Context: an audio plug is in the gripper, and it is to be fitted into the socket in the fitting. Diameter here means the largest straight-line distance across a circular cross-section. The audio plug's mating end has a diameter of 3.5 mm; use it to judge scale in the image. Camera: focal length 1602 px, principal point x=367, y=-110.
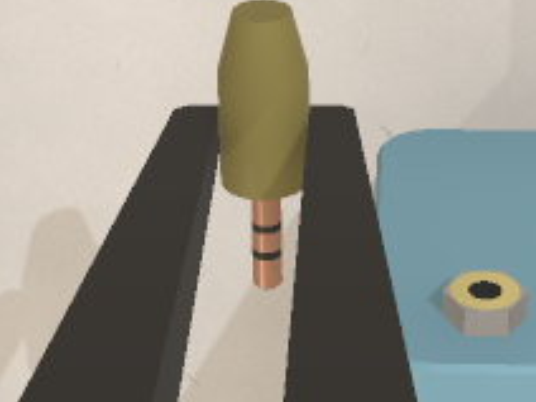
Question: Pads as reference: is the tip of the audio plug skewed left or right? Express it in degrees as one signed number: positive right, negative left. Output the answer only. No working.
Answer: 0
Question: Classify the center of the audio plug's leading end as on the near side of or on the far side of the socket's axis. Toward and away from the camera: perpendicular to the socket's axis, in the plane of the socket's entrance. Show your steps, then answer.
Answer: Tip at x=267, y=283, socket at x=485, y=290
Gap along the axis ≈ 0.1 mm
Pushed straight in, it lands at x=267, y=285
Its miss has a component of 4.6 px to the far side
Scale that way ≈ 4.65 px/mm
Offset = 4.6 / 4.65 = 1.0 mm
=> Far side
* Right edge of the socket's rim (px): x=502, y=290
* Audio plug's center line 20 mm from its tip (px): x=264, y=131
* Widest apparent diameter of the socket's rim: 34 px
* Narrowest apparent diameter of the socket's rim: 19 px
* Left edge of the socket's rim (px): x=467, y=290
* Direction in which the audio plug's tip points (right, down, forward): [0.00, 0.95, 0.31]
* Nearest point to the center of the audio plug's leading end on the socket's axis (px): x=485, y=289
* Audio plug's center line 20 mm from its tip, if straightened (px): x=264, y=131
